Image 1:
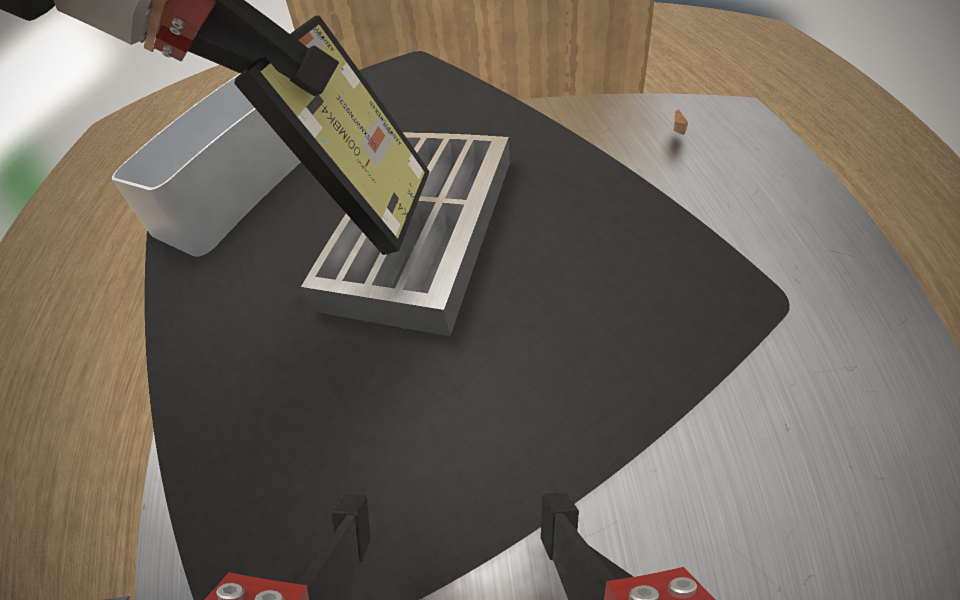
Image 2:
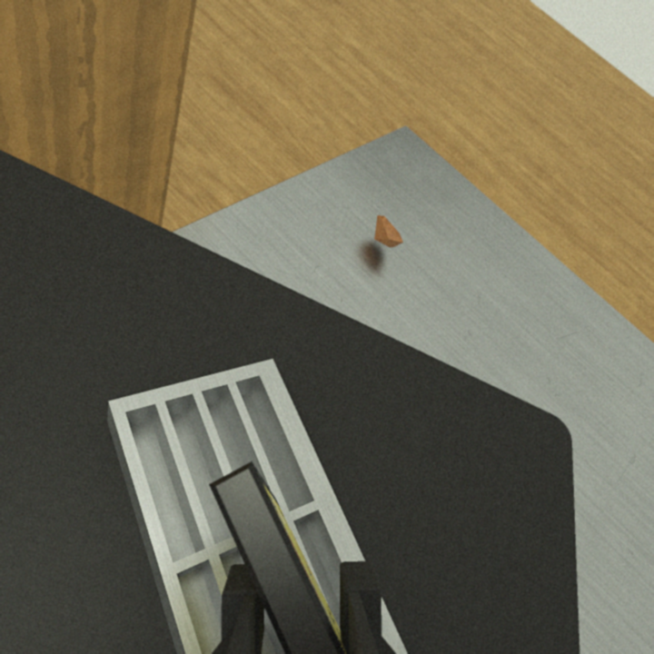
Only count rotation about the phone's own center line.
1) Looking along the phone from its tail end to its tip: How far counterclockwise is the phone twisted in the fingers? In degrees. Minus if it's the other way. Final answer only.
28
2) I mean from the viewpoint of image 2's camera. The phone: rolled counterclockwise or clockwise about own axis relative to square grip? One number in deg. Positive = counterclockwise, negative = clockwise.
28
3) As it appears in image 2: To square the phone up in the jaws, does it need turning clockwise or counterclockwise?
Clockwise
